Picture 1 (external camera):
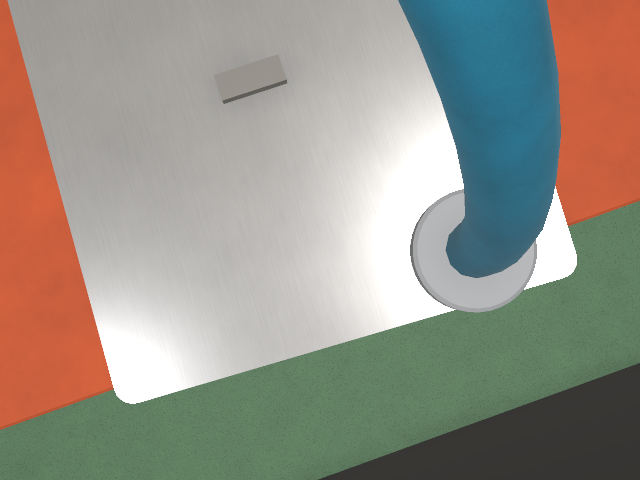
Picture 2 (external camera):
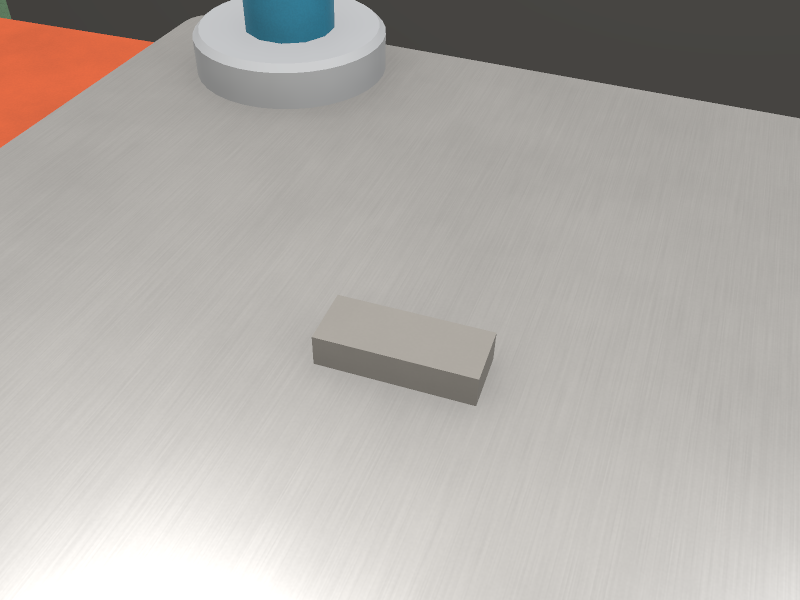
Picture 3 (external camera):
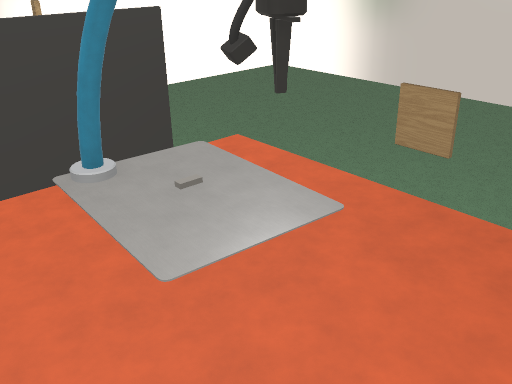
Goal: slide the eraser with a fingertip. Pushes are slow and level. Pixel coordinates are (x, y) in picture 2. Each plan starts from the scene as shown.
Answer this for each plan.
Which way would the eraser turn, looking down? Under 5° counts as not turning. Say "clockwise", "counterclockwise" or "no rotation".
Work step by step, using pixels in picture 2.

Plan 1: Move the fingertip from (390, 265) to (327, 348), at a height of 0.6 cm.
Center of mass: (404, 348)
Looking along the push, its line passes 2.0 cm right of the center of mass.
Pushing on the right turns it counterclockwise.
Answer: counterclockwise

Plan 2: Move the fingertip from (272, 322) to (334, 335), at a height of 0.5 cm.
Center of mass: (404, 348)
The line of the push goes through the center of mass.
That leaves almost no lever to turn it.
Answer: no rotation
